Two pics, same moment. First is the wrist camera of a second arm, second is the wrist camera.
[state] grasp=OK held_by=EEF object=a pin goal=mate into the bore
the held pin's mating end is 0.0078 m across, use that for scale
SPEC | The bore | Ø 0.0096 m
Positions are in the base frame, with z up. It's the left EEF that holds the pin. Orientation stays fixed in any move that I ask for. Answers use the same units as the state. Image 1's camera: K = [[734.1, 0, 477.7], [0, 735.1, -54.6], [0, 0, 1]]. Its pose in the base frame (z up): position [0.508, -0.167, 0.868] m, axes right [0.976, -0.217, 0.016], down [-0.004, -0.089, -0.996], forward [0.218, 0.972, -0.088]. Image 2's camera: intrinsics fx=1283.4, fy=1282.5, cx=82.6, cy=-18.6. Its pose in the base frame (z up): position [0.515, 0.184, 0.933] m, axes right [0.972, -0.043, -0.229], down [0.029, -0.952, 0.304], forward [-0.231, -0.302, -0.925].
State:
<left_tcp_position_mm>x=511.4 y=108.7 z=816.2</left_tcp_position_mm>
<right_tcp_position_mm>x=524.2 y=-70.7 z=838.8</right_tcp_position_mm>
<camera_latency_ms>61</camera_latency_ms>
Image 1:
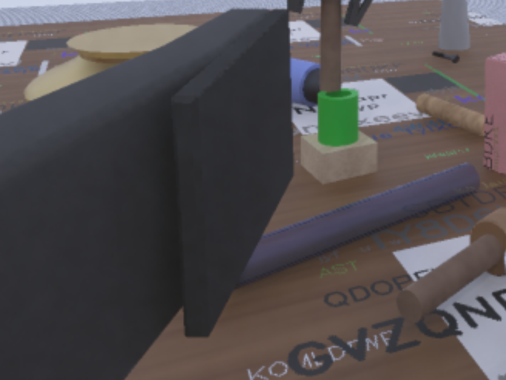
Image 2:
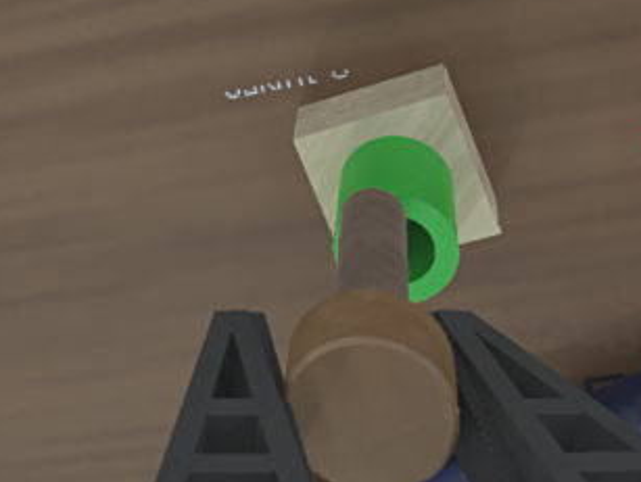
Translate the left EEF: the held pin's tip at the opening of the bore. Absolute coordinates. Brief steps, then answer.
Now at x=511.4 y=108.7 z=816.2
Move by x=2.8 y=-4.4 z=-0.4
x: 511.4 + 2.8 = 514.2
y: 108.7 - 4.4 = 104.3
z: 816.2 - 0.4 = 815.8
Answer: x=514.2 y=104.3 z=815.8
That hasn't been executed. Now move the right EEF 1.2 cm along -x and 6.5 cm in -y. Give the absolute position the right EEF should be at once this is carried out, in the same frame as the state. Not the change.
x=512.2 y=-135.7 z=838.8
